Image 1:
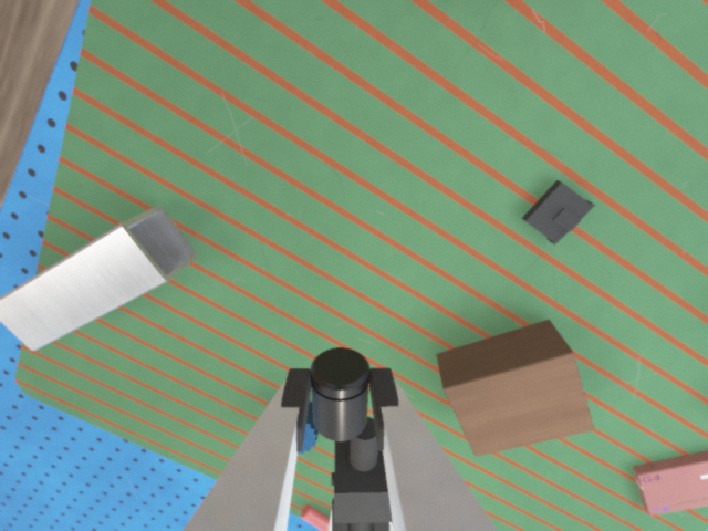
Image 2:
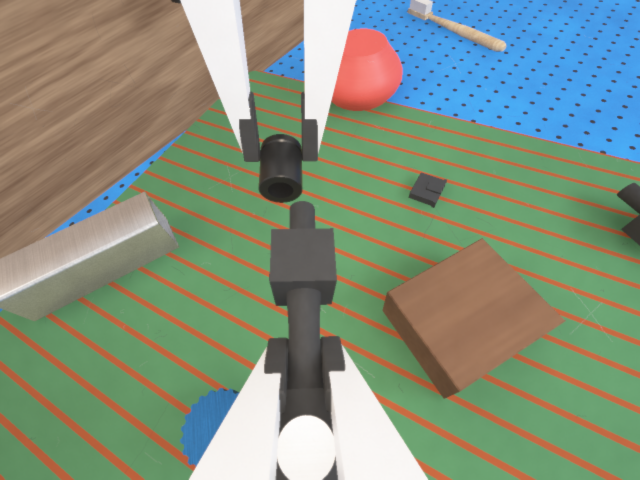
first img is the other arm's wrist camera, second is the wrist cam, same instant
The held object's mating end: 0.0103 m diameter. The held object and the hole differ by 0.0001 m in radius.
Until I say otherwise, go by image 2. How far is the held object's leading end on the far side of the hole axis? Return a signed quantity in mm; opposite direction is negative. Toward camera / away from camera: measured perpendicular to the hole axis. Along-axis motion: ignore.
1.5
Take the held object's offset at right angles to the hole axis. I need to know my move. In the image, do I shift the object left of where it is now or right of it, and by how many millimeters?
Left of it, 8.8 mm
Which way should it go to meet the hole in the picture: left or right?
Left
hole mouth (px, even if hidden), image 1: (340, 417)
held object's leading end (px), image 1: (365, 427)
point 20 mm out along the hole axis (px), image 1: (340, 454)
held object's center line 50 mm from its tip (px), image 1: (360, 505)
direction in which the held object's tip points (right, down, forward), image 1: [0.02, -0.87, -0.49]
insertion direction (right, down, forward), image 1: [0.02, -0.87, -0.49]
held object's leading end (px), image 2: (302, 208)
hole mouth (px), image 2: (280, 190)
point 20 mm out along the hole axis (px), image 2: (279, 232)
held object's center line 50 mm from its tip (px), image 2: (304, 330)
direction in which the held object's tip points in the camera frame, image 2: [-0.04, -0.88, 0.47]
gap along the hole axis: 7.6 mm
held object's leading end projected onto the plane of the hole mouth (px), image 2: (301, 193)
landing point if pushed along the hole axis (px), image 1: (365, 413)
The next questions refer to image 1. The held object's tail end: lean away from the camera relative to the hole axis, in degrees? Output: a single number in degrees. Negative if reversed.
0
